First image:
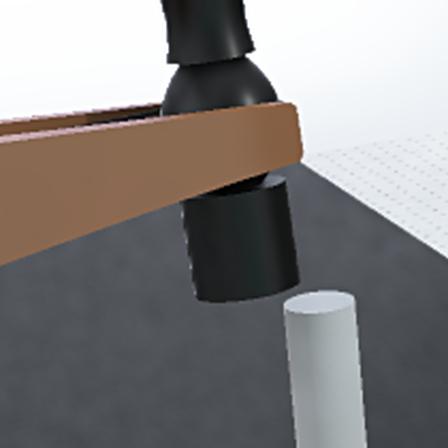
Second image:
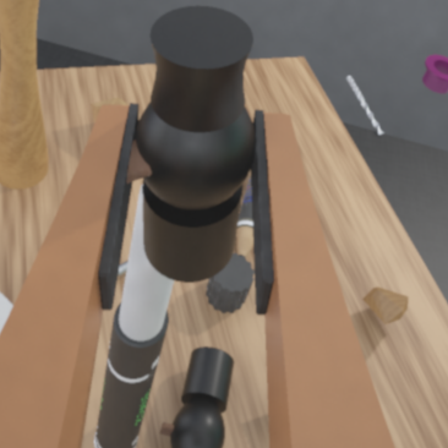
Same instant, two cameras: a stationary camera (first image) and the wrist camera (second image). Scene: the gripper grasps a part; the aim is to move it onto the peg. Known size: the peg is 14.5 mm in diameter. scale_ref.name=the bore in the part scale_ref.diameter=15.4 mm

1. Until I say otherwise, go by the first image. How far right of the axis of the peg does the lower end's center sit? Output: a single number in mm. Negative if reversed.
-14
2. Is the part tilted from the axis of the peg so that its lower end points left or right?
right
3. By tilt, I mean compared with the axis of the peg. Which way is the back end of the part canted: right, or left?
It's canted left.
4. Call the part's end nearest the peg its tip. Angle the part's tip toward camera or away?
away
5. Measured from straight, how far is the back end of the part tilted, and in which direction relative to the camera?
6°, away from the camera
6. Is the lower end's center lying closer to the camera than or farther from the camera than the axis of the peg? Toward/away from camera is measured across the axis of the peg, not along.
closer
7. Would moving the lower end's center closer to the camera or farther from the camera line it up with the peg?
farther
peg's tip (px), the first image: (318, 302)
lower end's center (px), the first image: (248, 290)
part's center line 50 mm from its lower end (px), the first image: (207, 30)
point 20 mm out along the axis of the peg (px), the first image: (310, 205)
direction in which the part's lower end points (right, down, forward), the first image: [0.14, 0.94, 0.32]
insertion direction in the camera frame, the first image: [0.08, 0.91, 0.41]
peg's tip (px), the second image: (167, 194)
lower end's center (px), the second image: (189, 240)
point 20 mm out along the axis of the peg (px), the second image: (178, 142)
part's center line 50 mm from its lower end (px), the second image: (199, 77)
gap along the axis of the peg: 8 mm
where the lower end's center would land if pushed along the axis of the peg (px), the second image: (184, 259)
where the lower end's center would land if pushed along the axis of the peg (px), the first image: (251, 328)
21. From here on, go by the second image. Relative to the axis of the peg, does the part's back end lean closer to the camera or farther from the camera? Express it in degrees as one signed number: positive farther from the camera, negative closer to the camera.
-1
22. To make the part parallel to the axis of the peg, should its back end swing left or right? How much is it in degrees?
right, 7 degrees
